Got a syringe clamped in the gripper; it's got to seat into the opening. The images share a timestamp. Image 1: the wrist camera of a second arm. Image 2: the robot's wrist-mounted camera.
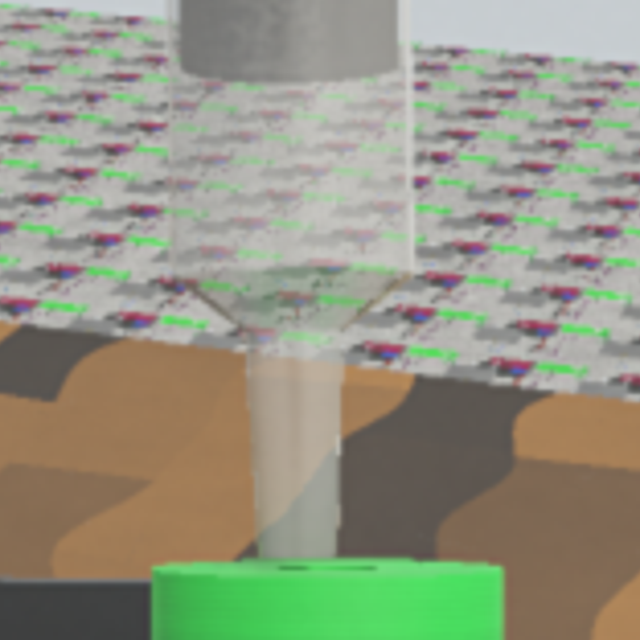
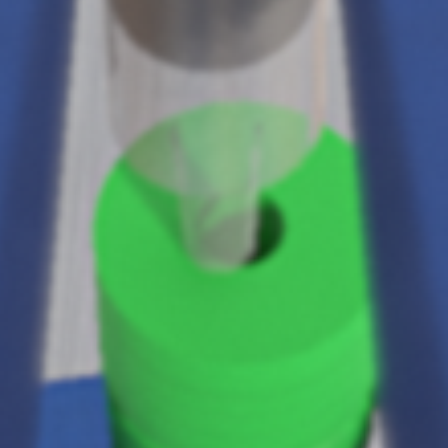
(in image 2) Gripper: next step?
Shift the syringe 1 mm to the right and 2 mm away from the viewer. Then push it straight in.

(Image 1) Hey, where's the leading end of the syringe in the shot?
(297, 556)

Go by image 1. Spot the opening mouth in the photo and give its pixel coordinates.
(326, 568)

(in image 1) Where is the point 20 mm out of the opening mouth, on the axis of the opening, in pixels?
(326, 202)

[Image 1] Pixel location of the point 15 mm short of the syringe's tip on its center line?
(292, 280)

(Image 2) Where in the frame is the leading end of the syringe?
(219, 241)

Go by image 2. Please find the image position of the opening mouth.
(241, 226)

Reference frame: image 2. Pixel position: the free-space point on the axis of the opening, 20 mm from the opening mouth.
(243, 39)

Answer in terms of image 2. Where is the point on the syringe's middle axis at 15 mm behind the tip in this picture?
(215, 103)

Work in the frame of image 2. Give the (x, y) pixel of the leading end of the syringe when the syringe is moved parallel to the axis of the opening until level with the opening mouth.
(219, 247)

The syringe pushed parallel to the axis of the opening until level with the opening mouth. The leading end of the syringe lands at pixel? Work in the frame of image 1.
(297, 569)

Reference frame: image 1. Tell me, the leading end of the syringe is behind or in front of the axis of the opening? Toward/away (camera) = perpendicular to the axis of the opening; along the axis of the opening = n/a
in front
